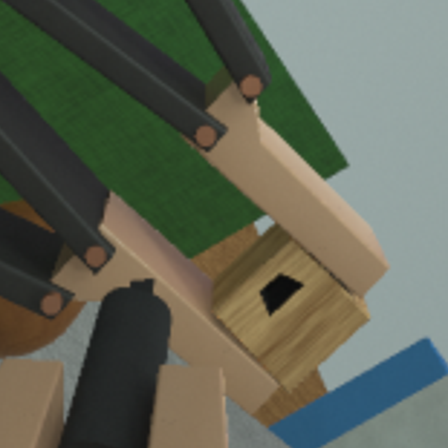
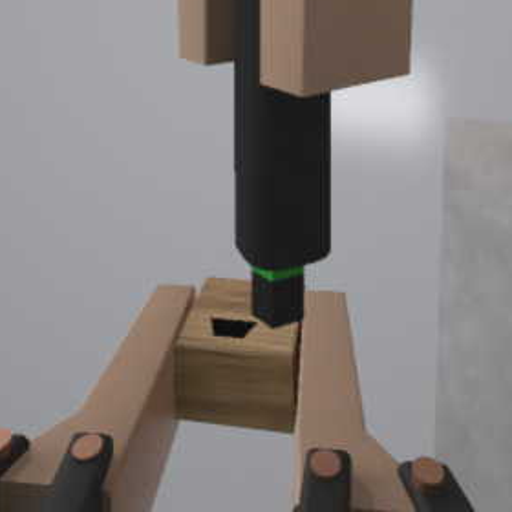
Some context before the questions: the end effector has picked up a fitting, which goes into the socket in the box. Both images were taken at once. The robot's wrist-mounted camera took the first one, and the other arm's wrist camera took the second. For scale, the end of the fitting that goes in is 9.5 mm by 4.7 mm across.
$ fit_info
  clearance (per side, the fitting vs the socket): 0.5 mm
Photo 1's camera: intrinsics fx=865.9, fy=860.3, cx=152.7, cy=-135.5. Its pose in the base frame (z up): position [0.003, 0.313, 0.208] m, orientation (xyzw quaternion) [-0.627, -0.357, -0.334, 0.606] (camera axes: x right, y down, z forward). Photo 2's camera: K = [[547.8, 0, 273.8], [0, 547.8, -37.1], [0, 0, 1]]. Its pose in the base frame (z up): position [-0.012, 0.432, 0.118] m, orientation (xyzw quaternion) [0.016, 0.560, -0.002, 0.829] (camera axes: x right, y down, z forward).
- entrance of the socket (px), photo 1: x=278, y=291
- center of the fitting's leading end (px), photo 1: x=139, y=296
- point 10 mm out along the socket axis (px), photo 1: x=281, y=313
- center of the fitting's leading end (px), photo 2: x=282, y=316
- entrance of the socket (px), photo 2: x=231, y=328
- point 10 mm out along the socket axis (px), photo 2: x=230, y=283
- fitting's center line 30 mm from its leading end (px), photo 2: x=282, y=137
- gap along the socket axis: 21.6 mm
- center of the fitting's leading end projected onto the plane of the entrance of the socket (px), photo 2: x=284, y=443
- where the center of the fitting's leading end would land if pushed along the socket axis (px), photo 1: x=148, y=251

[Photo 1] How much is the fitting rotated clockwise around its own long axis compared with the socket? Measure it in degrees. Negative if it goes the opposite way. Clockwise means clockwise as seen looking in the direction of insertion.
-33

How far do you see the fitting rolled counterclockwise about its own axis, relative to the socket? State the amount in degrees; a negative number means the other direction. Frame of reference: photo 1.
33

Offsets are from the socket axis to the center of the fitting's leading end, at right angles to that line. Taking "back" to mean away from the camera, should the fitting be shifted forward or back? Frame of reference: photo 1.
back

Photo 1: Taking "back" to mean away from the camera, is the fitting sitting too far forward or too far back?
too far forward

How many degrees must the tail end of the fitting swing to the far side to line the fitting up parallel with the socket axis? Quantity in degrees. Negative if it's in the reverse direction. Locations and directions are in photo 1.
-1
